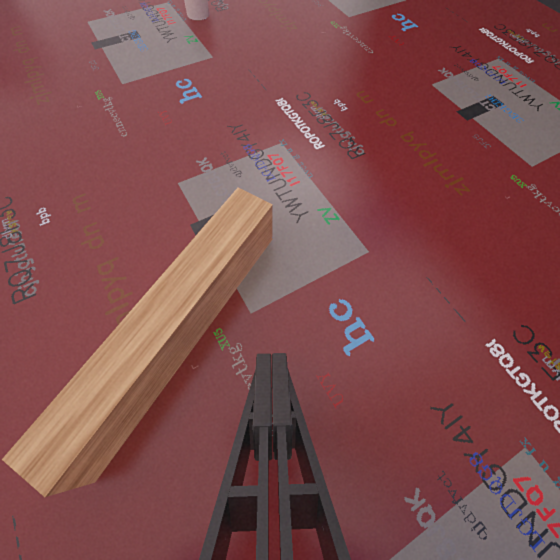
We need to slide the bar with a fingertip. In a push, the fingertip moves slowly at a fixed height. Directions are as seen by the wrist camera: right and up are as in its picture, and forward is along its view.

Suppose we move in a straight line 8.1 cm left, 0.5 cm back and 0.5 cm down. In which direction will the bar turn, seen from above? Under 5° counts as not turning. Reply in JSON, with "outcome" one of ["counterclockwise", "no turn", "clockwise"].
{"outcome": "clockwise"}

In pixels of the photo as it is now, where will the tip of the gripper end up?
(67, 385)

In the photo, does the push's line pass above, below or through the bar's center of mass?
Below it
